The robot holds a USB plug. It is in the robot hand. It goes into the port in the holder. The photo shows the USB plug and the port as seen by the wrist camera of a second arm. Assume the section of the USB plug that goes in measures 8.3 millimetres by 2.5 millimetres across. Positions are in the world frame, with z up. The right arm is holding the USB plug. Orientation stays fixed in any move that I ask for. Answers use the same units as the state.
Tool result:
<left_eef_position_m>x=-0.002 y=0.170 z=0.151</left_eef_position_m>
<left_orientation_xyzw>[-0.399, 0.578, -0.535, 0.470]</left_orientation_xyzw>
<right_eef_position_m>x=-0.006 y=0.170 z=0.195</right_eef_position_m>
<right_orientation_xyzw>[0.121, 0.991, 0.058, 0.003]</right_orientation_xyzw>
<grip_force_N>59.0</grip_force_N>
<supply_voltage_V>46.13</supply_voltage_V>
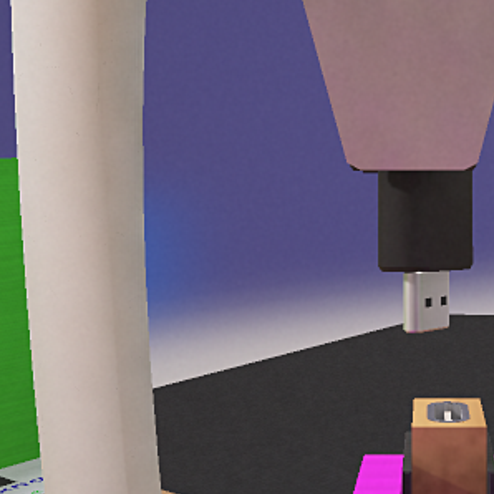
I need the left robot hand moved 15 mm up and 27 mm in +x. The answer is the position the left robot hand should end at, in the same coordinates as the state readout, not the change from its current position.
x=0.025 y=0.170 z=0.166
